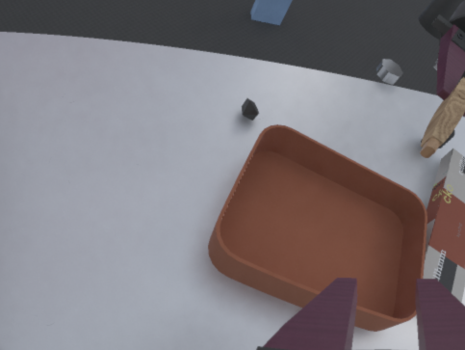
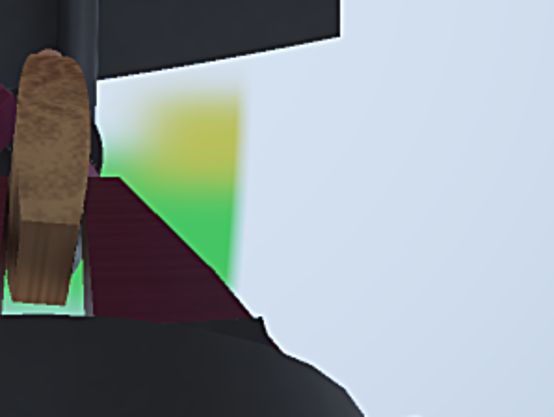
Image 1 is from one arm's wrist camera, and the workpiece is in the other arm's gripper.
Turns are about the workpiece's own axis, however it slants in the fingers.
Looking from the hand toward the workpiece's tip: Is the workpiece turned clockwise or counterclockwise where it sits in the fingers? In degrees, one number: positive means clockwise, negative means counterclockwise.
+5

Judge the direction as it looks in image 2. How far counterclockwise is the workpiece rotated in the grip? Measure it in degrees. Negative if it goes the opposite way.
-5
